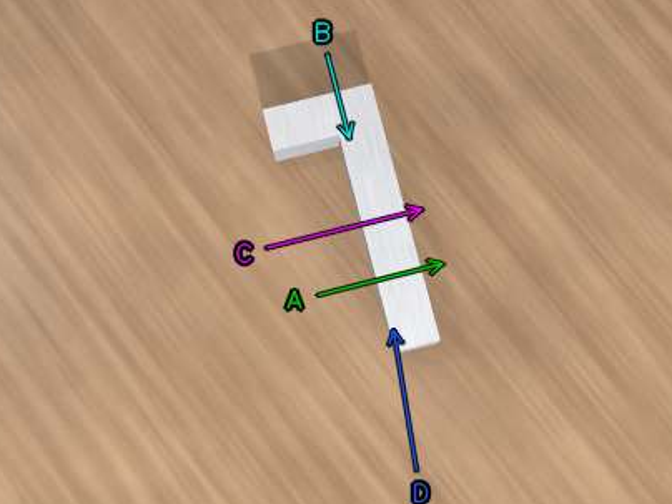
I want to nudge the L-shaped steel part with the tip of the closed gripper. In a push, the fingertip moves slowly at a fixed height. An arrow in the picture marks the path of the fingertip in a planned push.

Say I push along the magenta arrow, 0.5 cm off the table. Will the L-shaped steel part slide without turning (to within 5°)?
No.
